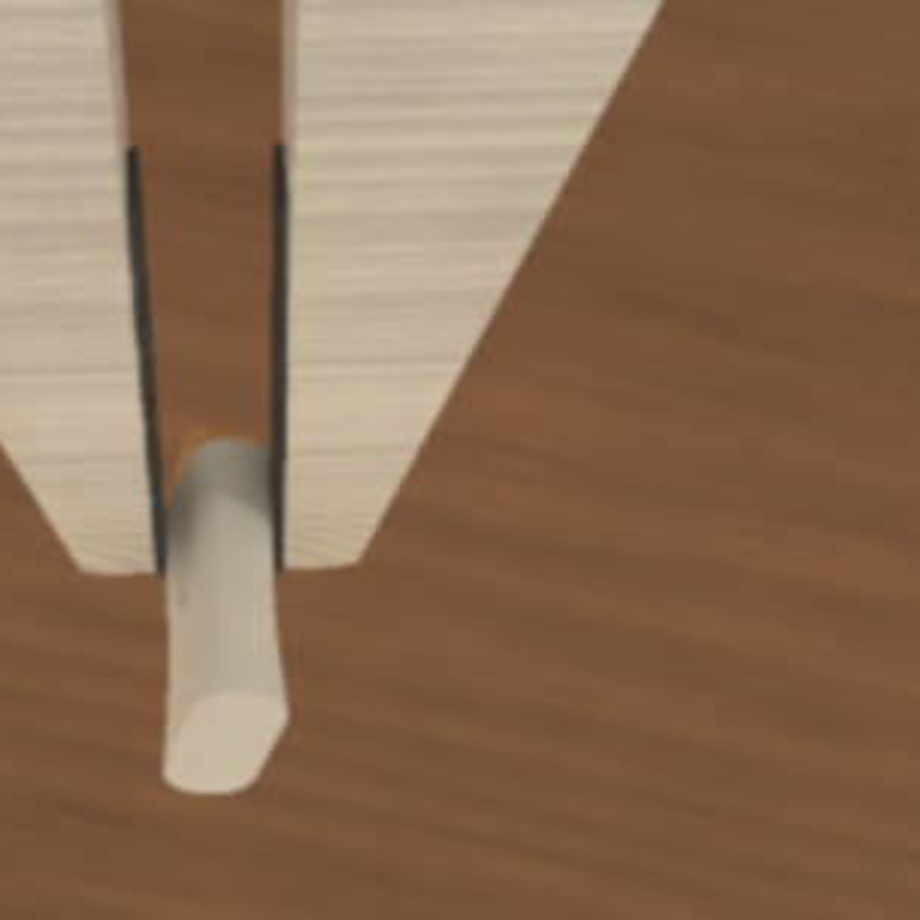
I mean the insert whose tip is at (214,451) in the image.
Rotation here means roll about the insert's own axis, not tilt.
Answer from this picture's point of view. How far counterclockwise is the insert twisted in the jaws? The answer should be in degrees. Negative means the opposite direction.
-16
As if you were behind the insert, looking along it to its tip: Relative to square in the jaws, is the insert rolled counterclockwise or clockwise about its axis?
Clockwise
